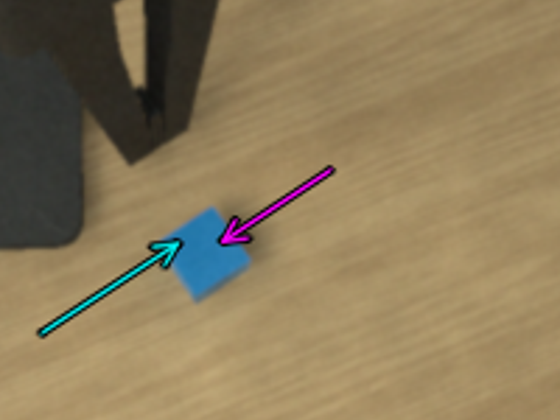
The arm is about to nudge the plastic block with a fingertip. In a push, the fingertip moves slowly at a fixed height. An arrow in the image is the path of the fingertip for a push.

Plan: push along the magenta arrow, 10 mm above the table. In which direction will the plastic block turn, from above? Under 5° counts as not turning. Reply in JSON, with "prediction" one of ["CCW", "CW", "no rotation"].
{"prediction": "no rotation"}
